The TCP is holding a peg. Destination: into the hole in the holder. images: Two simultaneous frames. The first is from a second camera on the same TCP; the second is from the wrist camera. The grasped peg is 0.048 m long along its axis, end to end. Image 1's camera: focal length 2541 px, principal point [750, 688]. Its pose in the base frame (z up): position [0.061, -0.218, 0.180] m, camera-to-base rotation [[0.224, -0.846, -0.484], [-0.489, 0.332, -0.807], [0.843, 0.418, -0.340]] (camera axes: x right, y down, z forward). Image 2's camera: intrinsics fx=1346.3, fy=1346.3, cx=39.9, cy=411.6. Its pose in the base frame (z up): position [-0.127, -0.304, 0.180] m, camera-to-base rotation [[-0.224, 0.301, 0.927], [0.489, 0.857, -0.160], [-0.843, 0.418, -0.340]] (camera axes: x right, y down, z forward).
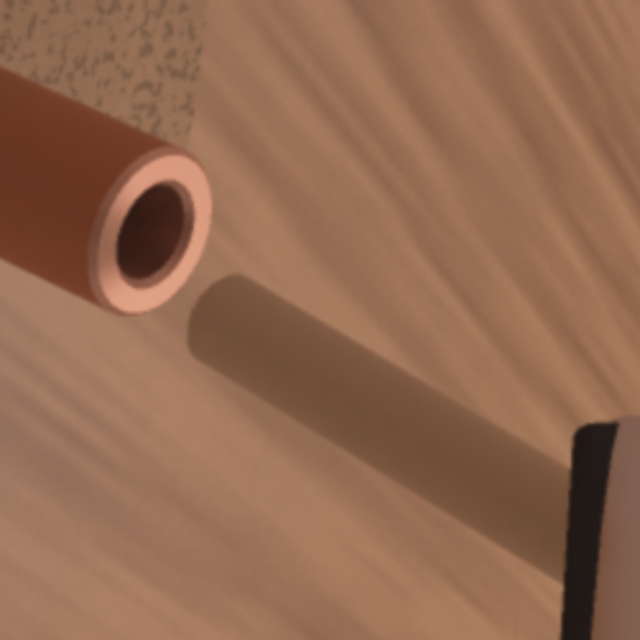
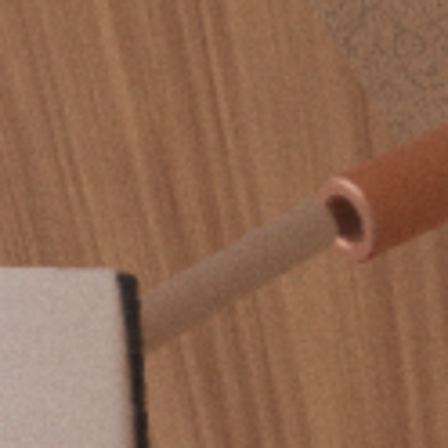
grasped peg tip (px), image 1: [215, 314]
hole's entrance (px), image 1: [155, 234]
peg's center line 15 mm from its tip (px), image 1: [402, 427]
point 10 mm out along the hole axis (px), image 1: [287, 296]
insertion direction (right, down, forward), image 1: [-0.84, -0.42, 0.34]
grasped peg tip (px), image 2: [322, 222]
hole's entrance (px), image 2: [343, 222]
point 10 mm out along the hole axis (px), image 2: [276, 254]
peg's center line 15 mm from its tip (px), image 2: [224, 278]
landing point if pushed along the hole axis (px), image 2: [354, 206]
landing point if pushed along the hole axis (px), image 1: [154, 285]
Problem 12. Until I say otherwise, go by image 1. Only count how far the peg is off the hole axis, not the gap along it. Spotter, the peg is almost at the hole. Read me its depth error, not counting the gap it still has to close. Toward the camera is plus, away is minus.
-1.9 mm
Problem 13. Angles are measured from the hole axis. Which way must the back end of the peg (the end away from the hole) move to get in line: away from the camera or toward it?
Away from the camera
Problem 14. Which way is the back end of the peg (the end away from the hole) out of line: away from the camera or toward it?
Toward it
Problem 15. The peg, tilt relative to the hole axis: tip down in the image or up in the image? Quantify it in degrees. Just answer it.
4.7 deg up
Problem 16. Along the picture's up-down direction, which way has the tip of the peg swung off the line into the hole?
Upward
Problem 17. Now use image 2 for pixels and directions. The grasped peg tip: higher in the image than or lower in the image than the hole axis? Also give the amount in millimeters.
1.1 mm higher
